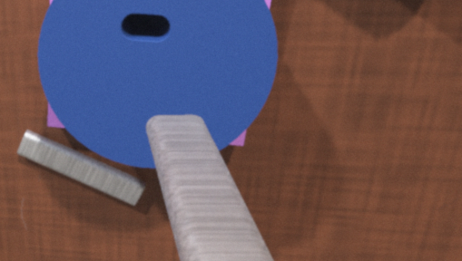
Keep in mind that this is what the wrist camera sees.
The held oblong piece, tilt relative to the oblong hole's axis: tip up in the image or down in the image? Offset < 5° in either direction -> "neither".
up
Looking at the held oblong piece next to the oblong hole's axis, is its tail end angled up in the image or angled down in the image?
down
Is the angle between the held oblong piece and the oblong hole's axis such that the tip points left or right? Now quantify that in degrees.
left, 8.7°
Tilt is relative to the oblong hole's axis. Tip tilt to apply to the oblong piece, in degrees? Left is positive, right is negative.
-8.7°
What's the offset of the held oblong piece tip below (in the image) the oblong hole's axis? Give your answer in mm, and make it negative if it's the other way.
12
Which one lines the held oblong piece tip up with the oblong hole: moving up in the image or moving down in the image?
up
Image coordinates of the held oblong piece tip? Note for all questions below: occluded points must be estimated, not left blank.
(174, 125)
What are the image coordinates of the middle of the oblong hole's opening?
(145, 27)
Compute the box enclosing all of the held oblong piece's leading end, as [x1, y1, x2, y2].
[147, 115, 201, 135]
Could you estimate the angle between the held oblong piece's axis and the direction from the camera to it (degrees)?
32.4°
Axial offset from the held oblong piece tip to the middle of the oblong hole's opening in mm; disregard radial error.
Hard to tell from nearly end-on: probably 32 to 46 mm. A look from the side would help.
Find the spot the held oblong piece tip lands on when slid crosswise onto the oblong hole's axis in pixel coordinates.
(143, 67)
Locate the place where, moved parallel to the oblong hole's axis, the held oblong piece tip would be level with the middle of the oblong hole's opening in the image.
(168, 70)
